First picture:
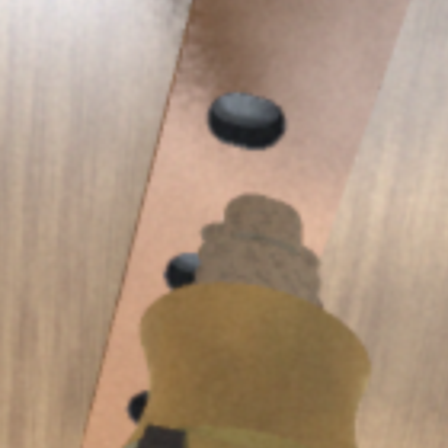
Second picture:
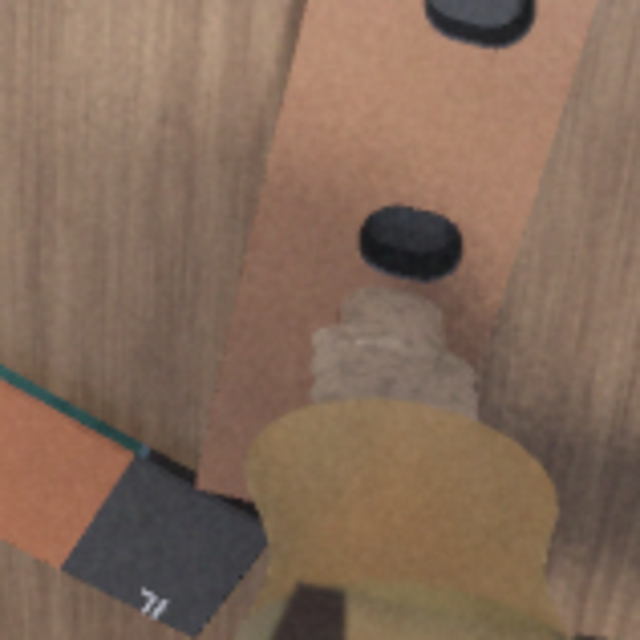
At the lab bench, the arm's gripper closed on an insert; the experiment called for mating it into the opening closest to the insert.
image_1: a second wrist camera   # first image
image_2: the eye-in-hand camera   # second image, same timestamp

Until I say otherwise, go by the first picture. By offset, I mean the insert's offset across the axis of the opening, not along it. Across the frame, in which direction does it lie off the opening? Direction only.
right
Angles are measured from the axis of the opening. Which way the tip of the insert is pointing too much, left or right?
It points too much to the right.
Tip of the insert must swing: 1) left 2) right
1
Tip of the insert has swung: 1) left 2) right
2
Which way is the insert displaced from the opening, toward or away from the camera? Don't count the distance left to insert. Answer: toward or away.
away
